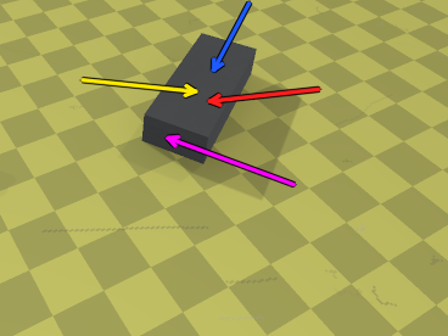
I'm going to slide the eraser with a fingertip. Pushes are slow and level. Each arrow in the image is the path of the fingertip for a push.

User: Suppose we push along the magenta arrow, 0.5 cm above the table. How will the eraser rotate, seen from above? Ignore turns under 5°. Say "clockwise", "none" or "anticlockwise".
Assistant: clockwise
